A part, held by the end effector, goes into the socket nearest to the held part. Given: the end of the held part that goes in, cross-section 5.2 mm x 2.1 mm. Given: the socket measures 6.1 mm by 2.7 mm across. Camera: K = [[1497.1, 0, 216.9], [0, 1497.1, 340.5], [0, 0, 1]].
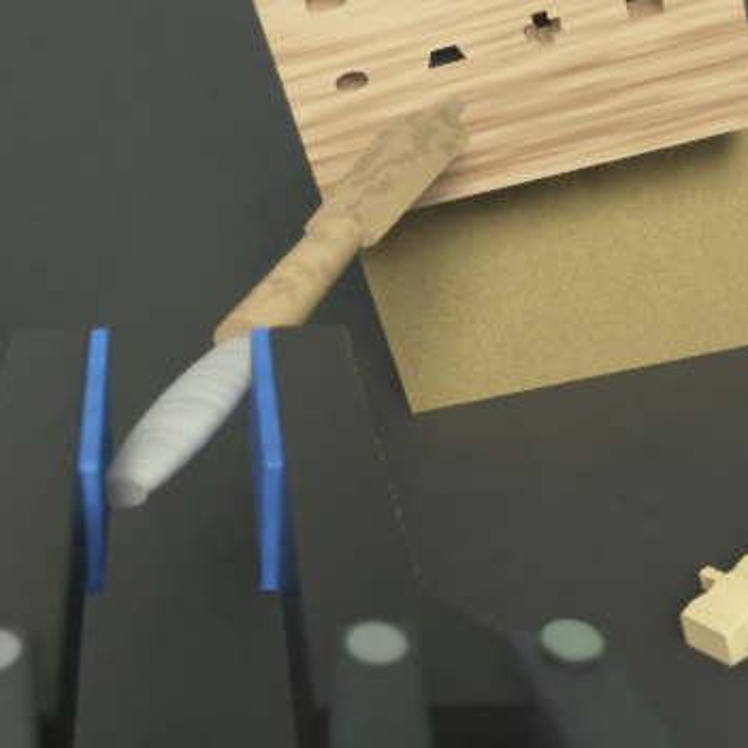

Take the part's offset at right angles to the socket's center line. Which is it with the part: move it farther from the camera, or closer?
Move it closer to the camera, 3.4 mm.

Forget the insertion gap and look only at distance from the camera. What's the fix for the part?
Move it toward the camera.

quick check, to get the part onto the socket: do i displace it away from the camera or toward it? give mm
toward the camera, 3.4 mm

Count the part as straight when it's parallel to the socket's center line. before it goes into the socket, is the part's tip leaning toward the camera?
yes

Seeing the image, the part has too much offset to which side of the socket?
The right

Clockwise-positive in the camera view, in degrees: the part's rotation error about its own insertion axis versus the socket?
-12°

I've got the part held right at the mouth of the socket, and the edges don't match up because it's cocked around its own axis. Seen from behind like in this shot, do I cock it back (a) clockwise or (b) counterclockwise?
a

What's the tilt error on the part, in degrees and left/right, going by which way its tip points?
20° right

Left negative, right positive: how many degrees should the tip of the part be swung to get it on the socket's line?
-20°

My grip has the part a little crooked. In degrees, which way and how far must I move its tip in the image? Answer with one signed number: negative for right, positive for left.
20°
